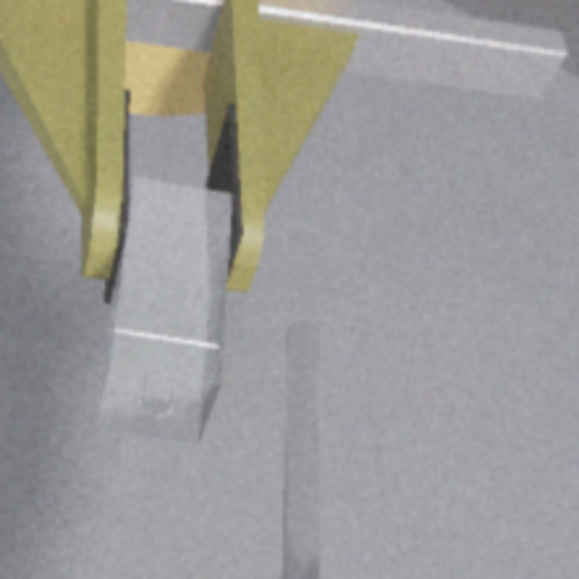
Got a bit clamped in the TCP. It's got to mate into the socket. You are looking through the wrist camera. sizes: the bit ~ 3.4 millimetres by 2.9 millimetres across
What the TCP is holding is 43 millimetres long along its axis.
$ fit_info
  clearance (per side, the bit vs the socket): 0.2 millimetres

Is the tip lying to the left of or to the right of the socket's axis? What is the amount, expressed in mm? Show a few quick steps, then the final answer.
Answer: Tip at [302, 328], socket at [156, 408]
Gap along the axis ≈ 2.8 mm
Pushed straight in, it lands at [302, 306]
Its miss has a component of 139.9 px to the right
Scale that way ≈ 9.28 px/mm
Offset = 139.9 / 9.28 = 15.1 mm
So: right, 15.1 mm
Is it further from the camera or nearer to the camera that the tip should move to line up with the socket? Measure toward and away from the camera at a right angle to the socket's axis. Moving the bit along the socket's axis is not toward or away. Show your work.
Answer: Tip at [302, 328], socket at [156, 408]
Gap along the axis ≈ 2.8 mm
Pushed straight in, it lands at [302, 306]
Its miss has a component of 109.1 px nearer to the camera
Scale that way ≈ 5.26 px/mm
Offset = 109.1 / 5.26 = 20.7 mm
So: further
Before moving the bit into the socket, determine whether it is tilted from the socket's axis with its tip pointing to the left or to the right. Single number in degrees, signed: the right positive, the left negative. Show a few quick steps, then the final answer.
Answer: Tip at [302, 328]
20 mm back along its center line: [301, 511]
If it were straight, that would be at [300, 509]
The difference has a component of 0.7 px to the right
At about 11.13 px/mm, that's 0.7 / 11.13 = 0.1 mm
Its back end leans asin(0.1 / 20) = 0° that way
So: 0
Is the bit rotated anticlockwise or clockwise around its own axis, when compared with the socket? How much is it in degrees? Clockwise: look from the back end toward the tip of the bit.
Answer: Can't tell exactly from this view: somewhere between 4° clockwise and 32° anticlockwise. I'd look again from closer, or from another side.
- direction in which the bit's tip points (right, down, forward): [0.01, -0.79, 0.61]
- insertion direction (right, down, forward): [0.02, -0.78, 0.63]
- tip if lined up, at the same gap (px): [154, 429]
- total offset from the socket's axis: 25.6 mm
